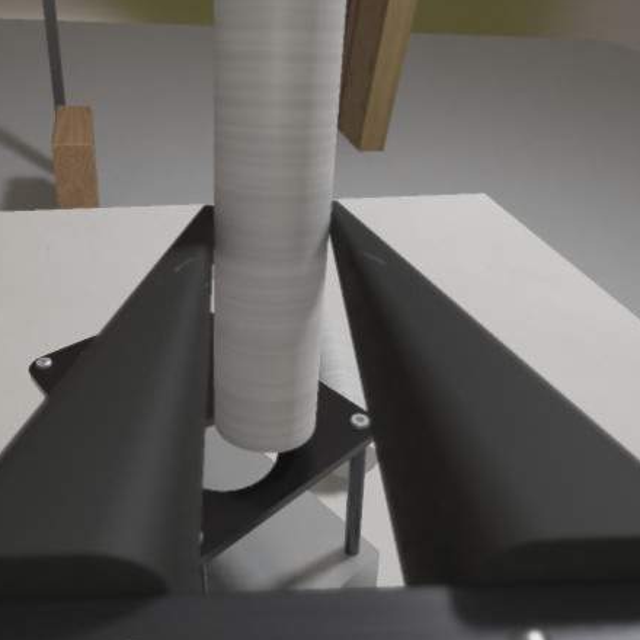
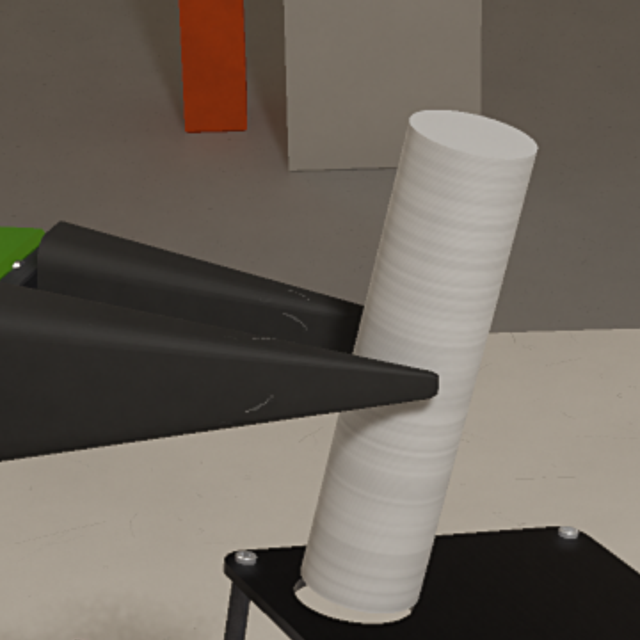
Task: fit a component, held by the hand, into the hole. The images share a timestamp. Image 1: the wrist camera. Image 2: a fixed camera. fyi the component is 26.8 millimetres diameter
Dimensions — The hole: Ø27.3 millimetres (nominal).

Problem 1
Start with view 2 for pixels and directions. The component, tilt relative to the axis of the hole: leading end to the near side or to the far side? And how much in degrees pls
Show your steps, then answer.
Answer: Leading end at (360, 582)
50 mm back along its center line: (411, 380)
If it were straight, that would be at (393, 371)
The difference has a component of 5.0 px to the near side
At about 1.52 px/mm, that's 5.0 / 1.52 = 3.3 mm
Its rear end leans asin(3.3 / 50) = 4° that way, so its leading end points to the far side
So: far side, 4 deg
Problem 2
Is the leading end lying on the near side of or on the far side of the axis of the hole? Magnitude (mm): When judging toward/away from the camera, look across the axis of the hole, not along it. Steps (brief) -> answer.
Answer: View 2: leading end at (360, 582), hole at (354, 596)
View 1: leading end at (264, 419), hole at (226, 450)
Let g be the gap along the axis, d the offset away from view 2's camera, and s the offset to the right in view 2
s ≈ 0.8 mm
In view 2 it looks 3.3 mm out along the axis: 0.91 g + 0.41 d = 3.3
In view 1 it looks 10.6 mm across the axis (right is positive): -1.0 d - 0.04 s = 10.6
Solving: g = 8.4 mm, d = -10.6 mm
So: near side, 10.6 mm
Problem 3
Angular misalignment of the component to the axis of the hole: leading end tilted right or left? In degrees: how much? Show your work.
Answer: Leading end at (360, 582)
50 mm back along its center line: (411, 380)
If it were straight, that would be at (393, 371)
The difference has a component of 18.6 px right
At about 4.69 px/mm, that's 18.6 / 4.69 = 4.0 mm
Its rear end leans asin(4.0 / 50) = 5° that way, so its leading end points left
So: left, 5 deg
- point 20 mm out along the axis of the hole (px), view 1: (222, 390)
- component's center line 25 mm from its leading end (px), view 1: (267, 336)
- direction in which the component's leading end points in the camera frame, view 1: [-0.02, 0.94, 0.35]
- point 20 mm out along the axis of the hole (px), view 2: (366, 515)
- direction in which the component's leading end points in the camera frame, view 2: [-0.20, 0.88, 0.43]
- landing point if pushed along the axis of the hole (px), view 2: (354, 616)
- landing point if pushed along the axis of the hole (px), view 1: (265, 443)
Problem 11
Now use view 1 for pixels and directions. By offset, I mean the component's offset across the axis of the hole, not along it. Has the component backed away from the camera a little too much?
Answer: Yes
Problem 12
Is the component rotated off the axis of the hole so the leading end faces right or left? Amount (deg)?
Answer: left, 3 deg
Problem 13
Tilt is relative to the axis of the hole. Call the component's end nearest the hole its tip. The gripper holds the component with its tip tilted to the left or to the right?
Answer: The tip is tilted to the left.
